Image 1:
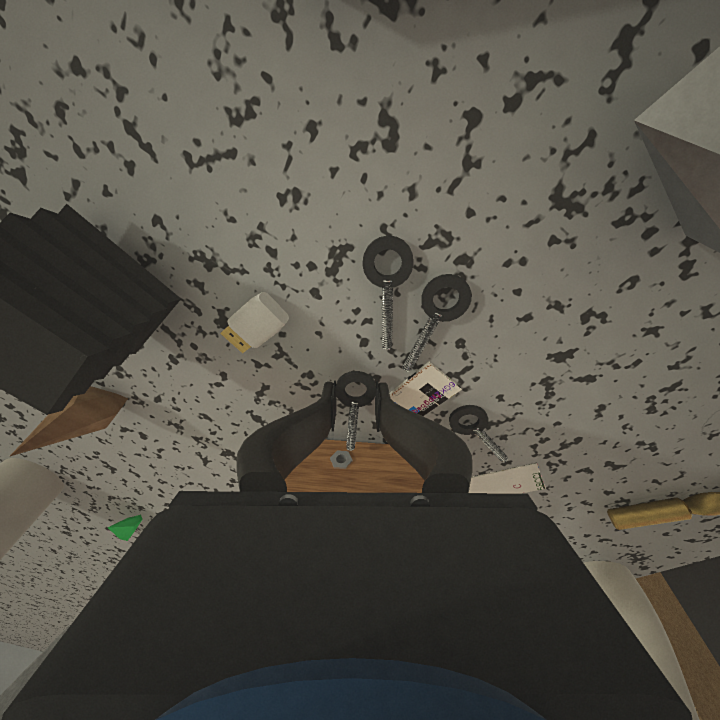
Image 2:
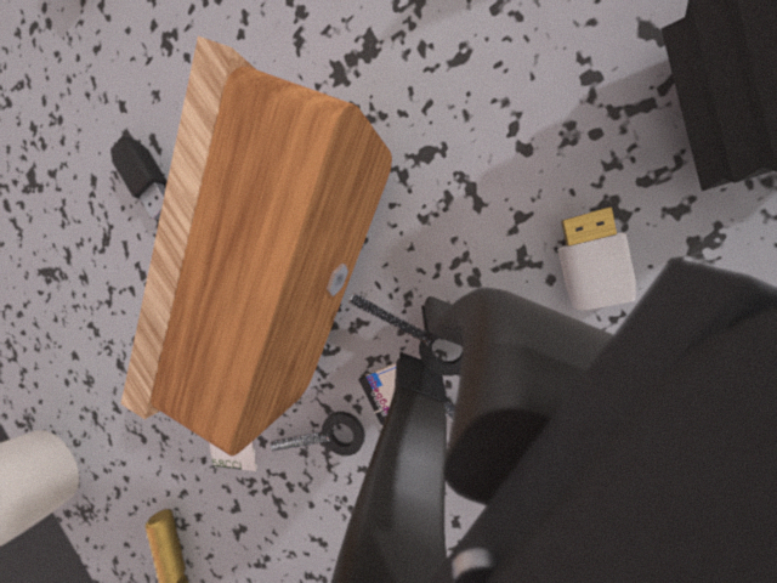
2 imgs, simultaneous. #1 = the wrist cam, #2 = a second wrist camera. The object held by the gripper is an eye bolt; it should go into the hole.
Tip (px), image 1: (350, 447)
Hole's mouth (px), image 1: (341, 458)
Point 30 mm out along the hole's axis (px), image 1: (338, 421)
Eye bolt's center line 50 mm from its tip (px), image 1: (357, 373)
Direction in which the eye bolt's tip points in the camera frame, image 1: [-0.08, 0.87, 0.50]
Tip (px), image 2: (351, 297)
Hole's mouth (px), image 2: (339, 280)
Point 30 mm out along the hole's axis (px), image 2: (413, 315)
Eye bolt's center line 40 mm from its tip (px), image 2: (445, 348)
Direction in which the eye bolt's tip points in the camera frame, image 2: [-0.88, -0.47, 0.06]
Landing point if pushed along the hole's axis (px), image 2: (339, 291)
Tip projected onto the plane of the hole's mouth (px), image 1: (350, 454)
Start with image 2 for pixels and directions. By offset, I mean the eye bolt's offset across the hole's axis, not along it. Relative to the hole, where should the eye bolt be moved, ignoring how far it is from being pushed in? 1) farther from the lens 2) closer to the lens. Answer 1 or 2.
2
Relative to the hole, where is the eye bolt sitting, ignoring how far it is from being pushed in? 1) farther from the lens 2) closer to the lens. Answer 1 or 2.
1
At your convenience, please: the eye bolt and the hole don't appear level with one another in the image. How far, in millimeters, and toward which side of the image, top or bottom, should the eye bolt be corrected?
Toward the top, 3.7 mm
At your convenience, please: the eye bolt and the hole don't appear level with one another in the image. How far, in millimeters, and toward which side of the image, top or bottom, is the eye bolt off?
Toward the bottom, 3.7 mm
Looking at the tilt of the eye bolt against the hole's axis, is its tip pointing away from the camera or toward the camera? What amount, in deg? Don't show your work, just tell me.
Toward, 6 deg
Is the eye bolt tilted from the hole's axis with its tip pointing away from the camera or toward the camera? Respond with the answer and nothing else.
Toward
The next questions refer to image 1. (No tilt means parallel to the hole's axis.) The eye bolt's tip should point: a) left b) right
b
